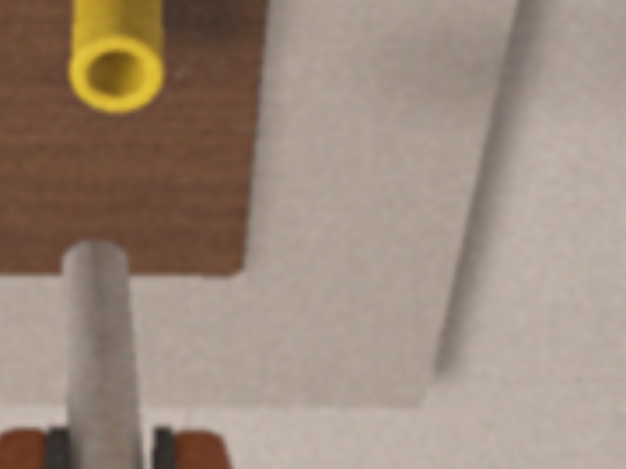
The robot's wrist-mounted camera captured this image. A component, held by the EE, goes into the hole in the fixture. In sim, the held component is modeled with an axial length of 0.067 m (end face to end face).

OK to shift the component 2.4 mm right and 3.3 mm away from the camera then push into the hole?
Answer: Not yet. That move goes the wrong way. Swing the component's rear end 3° left and 7° away from the camera, pivoting on its tip. Shift the component 2.4 mm right and 3.3 mm towards the camera. Then slide it straight in.
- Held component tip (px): (95, 266)
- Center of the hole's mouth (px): (117, 76)
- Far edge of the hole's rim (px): (116, 99)
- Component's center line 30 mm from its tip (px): (105, 442)
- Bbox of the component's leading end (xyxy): [63, 240, 127, 292]
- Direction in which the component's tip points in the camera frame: [-0.06, -0.57, 0.82]
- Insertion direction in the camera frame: [-0.01, -0.67, 0.74]
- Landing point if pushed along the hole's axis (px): (99, 95)
